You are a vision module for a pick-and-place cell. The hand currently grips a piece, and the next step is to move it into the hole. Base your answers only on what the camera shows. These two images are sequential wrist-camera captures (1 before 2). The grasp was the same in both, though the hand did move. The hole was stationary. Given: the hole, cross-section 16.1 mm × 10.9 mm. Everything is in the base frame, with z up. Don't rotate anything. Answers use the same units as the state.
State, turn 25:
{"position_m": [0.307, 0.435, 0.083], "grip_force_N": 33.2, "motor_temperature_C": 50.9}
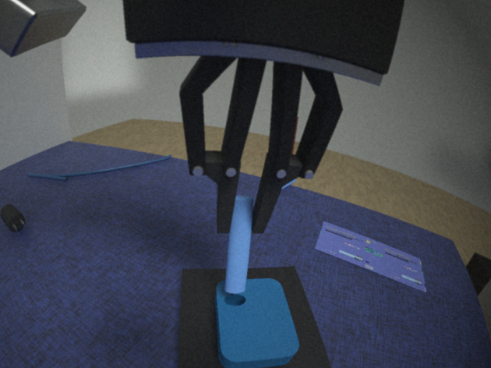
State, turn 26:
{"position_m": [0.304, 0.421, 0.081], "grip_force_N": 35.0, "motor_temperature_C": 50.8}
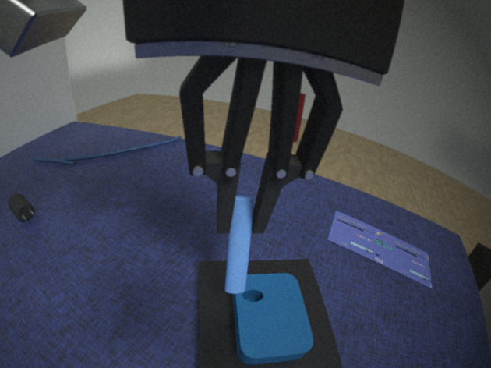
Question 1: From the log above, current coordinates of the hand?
[0.304, 0.421, 0.081]
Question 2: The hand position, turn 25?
[0.307, 0.435, 0.083]
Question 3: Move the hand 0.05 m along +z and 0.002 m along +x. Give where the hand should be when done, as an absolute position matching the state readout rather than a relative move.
[0.306, 0.421, 0.131]
